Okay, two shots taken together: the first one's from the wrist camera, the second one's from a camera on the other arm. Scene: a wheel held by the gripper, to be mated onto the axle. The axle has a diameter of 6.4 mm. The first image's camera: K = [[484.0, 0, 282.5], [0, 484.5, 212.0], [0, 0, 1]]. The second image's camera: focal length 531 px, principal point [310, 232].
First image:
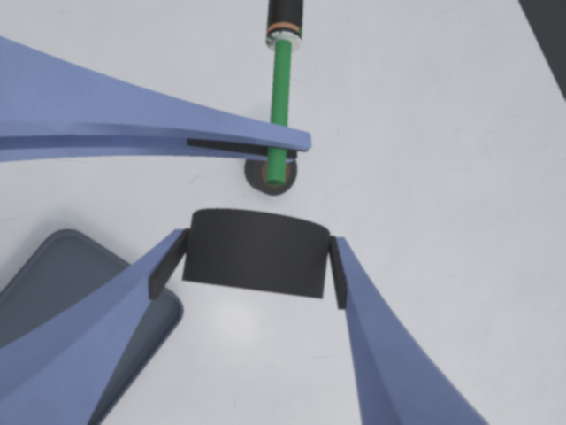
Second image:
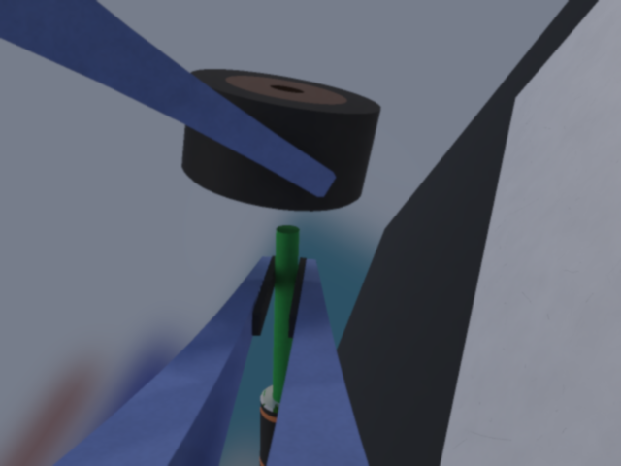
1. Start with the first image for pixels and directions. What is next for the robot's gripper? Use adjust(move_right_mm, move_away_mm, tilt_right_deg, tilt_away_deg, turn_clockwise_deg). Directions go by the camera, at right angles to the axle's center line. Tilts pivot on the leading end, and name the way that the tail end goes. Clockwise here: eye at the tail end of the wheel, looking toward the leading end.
adjust(3.7, 5.5, 4, -7, 0)
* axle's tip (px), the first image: [275, 183]
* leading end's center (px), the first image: [261, 222]
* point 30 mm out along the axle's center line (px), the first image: [270, 269]
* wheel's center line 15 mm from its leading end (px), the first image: [255, 268]
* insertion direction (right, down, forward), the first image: [0.05, -0.96, 0.28]
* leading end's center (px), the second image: [273, 177]
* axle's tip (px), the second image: [287, 229]
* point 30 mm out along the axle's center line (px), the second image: [291, 117]
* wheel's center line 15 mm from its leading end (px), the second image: [282, 118]
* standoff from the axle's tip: 15.8 mm
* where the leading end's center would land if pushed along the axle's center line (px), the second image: [272, 236]
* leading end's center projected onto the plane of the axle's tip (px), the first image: [264, 176]
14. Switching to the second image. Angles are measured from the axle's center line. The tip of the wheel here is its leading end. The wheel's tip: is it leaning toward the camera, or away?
away
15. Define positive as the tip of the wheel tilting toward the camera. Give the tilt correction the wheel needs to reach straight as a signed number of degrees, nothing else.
2
